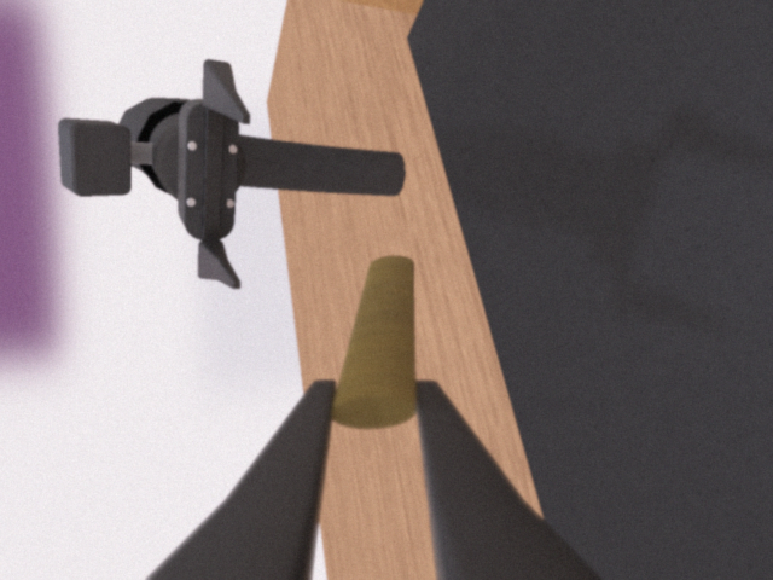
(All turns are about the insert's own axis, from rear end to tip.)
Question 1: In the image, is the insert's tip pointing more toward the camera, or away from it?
Away
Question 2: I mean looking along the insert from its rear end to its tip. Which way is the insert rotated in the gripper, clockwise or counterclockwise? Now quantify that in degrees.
Counterclockwise, 6.9°
